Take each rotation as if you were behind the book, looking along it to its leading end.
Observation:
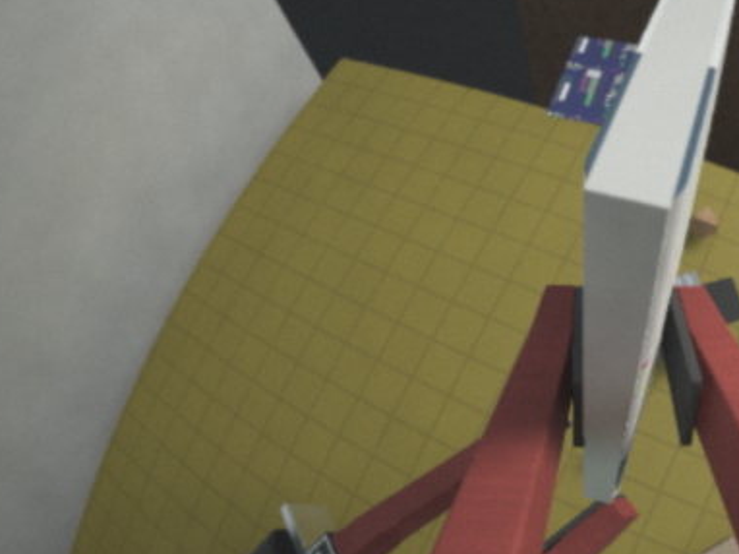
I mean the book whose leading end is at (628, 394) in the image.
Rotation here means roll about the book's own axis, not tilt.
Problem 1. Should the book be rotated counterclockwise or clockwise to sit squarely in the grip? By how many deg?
Counterclockwise, 16.7°
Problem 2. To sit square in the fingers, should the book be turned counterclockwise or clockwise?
Counterclockwise
